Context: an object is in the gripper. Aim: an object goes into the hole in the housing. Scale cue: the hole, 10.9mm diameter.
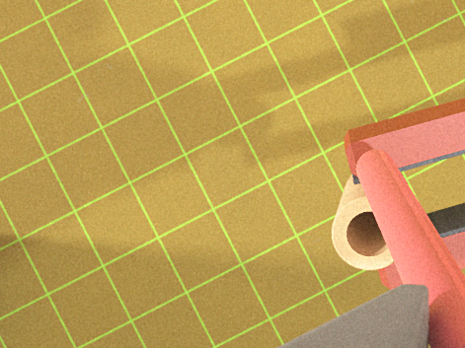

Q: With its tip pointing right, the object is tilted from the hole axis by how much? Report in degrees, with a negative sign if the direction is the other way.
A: -10
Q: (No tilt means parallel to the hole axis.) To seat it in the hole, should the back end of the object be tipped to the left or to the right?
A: left
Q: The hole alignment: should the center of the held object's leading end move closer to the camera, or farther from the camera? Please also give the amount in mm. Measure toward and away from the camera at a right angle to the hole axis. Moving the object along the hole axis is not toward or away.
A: 16.0 mm farther
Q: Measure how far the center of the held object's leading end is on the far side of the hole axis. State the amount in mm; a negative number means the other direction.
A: -16.0
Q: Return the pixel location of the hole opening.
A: [370, 234]
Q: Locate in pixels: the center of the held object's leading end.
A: [375, 168]
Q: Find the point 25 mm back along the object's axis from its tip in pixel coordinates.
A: [391, 198]
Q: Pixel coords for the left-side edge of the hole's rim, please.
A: [346, 229]
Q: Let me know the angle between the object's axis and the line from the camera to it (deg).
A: 16
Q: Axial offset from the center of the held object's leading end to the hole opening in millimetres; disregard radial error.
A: 1.7 mm
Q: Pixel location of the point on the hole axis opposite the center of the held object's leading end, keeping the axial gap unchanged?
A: [369, 236]
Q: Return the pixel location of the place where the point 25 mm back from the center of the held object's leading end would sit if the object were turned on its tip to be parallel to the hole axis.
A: [368, 198]
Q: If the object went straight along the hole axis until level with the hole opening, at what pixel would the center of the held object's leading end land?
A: [375, 166]
